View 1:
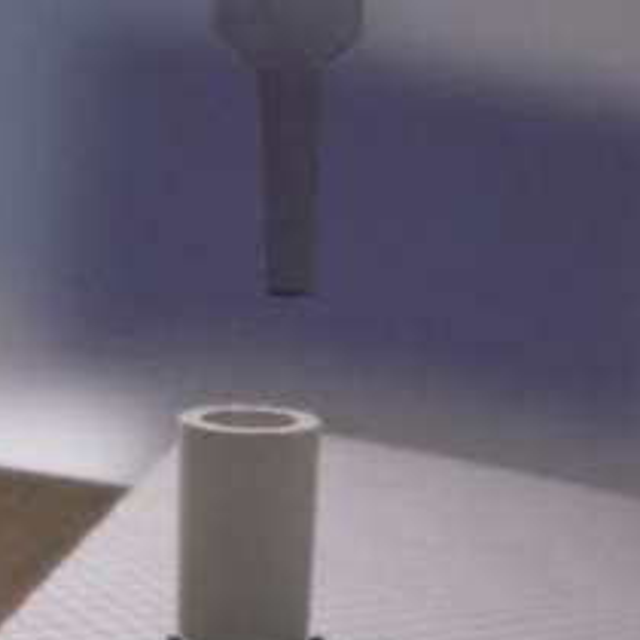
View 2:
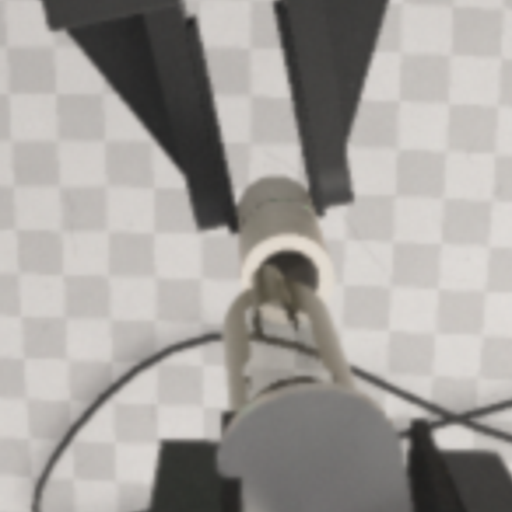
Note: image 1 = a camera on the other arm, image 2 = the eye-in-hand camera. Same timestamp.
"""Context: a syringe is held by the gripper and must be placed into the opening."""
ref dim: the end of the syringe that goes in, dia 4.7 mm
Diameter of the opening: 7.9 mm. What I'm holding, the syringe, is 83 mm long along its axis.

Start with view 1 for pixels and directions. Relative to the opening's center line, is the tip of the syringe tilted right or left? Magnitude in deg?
right, 1 degree
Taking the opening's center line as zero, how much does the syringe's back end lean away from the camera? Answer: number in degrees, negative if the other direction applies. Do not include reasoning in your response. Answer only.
-2
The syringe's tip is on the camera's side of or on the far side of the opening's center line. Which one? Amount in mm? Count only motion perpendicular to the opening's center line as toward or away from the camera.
camera's side, 3.2 mm
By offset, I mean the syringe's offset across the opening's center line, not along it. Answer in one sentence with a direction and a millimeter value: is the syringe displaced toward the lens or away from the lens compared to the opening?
It is displaced 3.2 mm toward the lens.
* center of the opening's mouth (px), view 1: [249, 418]
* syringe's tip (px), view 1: [288, 293]
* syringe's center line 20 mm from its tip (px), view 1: [286, 31]
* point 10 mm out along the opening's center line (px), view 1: [252, 294]
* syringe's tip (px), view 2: [266, 281]
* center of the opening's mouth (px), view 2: [287, 279]
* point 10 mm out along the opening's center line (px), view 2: [292, 304]
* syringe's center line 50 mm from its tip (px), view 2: [302, 445]
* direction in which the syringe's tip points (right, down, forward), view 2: [-0.01, -0.38, 0.92]
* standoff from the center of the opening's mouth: 10.4 mm
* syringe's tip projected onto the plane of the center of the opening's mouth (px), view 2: [263, 256]
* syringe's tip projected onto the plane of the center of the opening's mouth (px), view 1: [284, 427]
